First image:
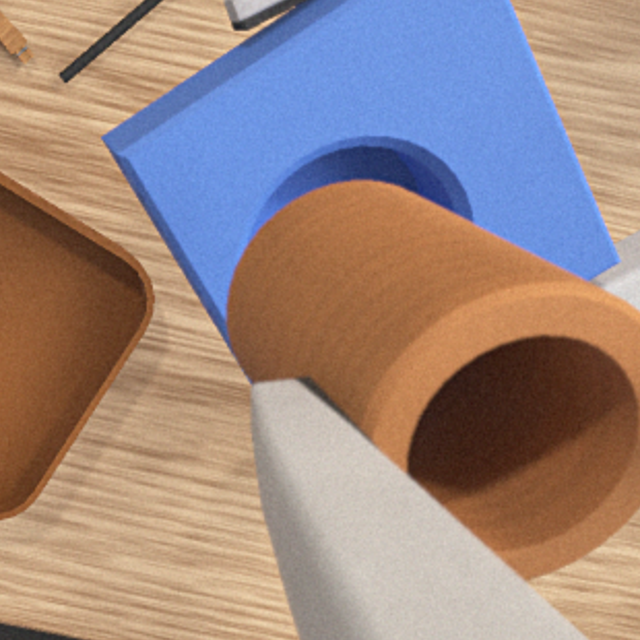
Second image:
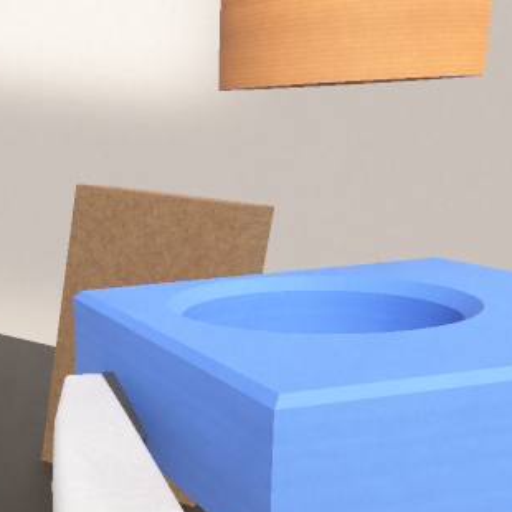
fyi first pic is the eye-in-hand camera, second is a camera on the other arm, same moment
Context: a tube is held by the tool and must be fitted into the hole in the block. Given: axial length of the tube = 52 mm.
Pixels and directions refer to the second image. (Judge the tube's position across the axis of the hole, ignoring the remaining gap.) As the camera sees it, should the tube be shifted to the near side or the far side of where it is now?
the near side

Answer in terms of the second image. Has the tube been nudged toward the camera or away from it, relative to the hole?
Away from it

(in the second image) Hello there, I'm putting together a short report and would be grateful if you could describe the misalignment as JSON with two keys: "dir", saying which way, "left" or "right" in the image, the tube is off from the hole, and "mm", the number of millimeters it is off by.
{"dir": "right", "mm": 2.2}

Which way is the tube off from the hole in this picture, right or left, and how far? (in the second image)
Right, 2.2 mm

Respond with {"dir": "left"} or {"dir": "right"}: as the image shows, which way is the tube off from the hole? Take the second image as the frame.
{"dir": "right"}
